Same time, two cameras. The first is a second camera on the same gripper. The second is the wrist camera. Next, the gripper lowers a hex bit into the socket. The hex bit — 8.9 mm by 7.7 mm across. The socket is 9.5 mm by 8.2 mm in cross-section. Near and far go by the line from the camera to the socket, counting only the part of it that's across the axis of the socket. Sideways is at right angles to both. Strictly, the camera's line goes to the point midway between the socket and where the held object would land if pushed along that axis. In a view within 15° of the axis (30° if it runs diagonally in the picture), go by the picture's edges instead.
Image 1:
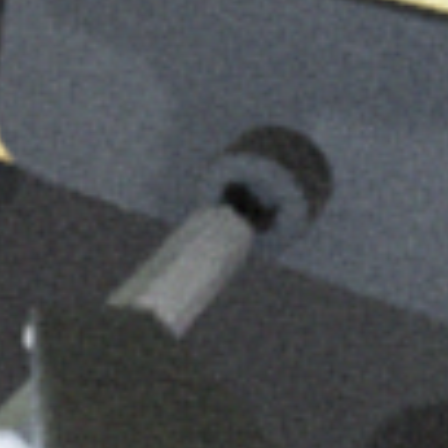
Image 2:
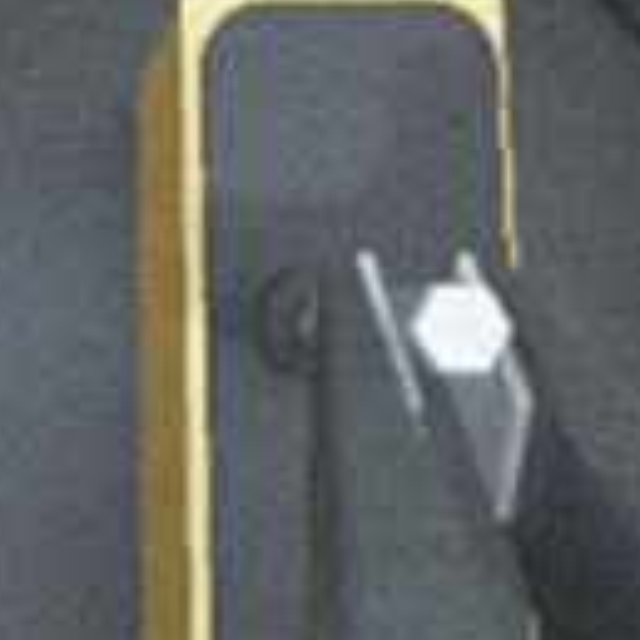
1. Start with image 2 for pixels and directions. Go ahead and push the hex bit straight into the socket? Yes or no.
Yes. It's lined up and straight, so guide it straight in.
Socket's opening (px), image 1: [248, 206]
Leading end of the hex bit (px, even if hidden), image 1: [222, 233]
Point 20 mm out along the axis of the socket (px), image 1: [193, 265]
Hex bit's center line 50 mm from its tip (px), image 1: [55, 413]
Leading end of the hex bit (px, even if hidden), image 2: [333, 324]
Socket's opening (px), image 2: [322, 325]
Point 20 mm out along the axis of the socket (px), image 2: [351, 326]
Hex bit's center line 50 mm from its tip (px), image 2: [430, 327]
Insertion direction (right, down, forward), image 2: [0.00, 0.18, 0.98]
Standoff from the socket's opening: 9 mm
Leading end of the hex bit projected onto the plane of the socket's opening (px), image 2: [320, 324]
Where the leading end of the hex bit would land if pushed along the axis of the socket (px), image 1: [247, 207]
